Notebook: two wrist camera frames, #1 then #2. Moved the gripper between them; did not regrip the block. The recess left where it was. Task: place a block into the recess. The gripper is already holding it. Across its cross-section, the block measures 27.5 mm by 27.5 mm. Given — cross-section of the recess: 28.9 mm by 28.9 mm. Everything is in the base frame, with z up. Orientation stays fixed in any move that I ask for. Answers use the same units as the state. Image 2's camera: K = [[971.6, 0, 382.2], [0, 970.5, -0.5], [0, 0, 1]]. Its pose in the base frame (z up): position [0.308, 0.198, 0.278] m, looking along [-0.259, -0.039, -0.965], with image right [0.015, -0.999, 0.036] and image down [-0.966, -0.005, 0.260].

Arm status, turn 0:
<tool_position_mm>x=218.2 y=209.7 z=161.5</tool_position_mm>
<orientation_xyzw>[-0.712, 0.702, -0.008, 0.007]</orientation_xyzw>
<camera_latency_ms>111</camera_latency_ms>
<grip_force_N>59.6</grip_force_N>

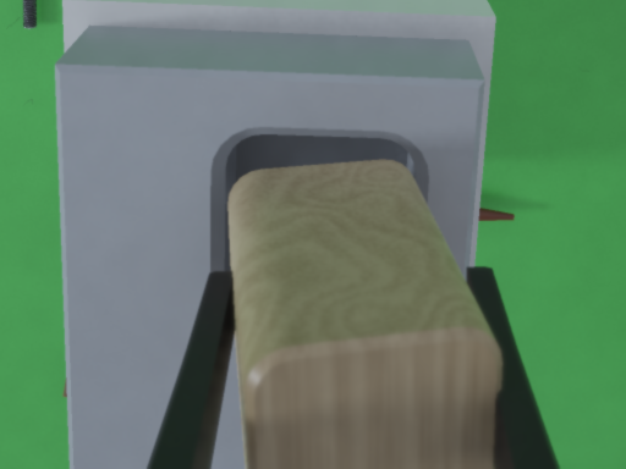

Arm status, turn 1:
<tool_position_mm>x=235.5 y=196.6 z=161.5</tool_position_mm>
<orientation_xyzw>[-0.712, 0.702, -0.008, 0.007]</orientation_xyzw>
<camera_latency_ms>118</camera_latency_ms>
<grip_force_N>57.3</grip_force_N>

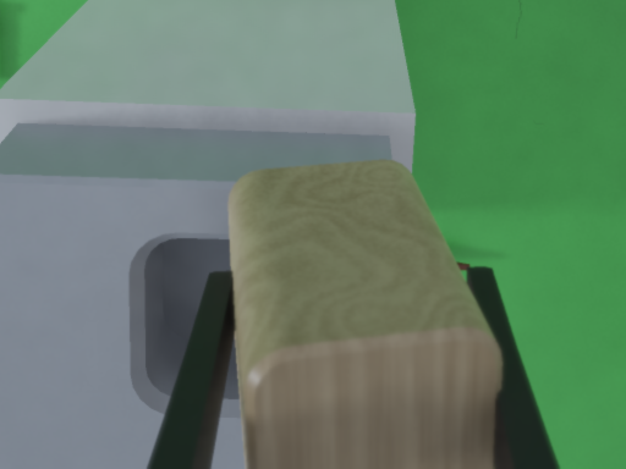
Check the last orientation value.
[-0.712, 0.702, -0.008, 0.007]
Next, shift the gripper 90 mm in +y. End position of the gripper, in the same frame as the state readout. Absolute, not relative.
x=235.5 y=286.6 z=161.5
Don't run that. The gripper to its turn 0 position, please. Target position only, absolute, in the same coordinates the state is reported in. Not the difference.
x=218.2 y=209.7 z=161.5
